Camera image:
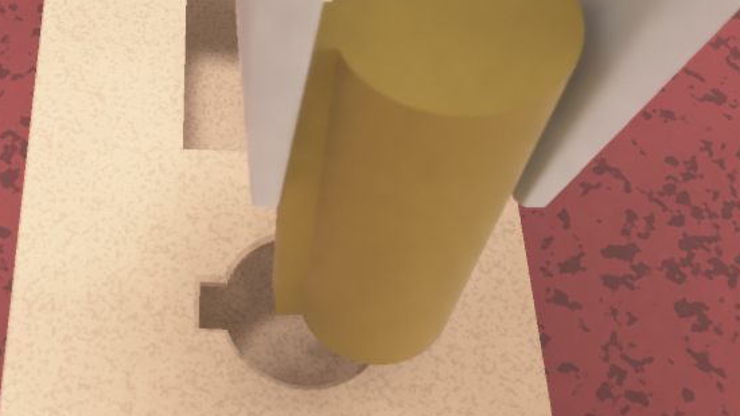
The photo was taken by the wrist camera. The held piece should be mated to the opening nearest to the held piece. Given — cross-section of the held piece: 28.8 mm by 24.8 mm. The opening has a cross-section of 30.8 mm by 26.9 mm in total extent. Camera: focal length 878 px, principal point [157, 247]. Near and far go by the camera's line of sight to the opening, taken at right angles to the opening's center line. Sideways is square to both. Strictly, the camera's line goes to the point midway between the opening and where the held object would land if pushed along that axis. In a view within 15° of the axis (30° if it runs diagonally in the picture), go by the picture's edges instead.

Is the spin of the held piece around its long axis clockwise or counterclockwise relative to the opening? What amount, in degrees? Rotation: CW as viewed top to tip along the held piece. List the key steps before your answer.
Across its tip, its midline runs from [285, 297] to [462, 291]
Matched to the opening, that would run from [285, 295] to [462, 293]
So it's rolled about 2° counterclockwise
=> counterclockwise, 2 degrees
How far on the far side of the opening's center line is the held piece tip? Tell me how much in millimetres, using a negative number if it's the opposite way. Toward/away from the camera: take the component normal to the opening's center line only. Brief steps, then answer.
Tip at [373, 294], opening at [302, 307]
Gap along the axis ≈ 3.9 mm
Pushed straight in, it lands at [367, 303]
Its miss has a component of 36.4 px away from the camera
Scale that way ≈ 5.36 px/mm
Offset = 36.4 / 5.36 = 6.8 mm
=> 6.8
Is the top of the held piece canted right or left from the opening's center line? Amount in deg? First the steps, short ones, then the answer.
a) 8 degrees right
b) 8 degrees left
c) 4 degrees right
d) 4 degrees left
Tip at [373, 294]
50 mm back along its center line: [428, 107]
If it were straight, that would be at [488, 129]
The difference has a component of 62.5 px left
At about 8.93 px/mm, that's 62.5 / 8.93 = 7.0 mm
Its top leans asin(7.0 / 50) = 8° that way, so its tip points right
=> b
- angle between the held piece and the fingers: 5 degrees
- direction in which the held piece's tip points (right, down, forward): [0.09, 0.48, 0.87]
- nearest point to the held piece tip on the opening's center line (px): [307, 298]
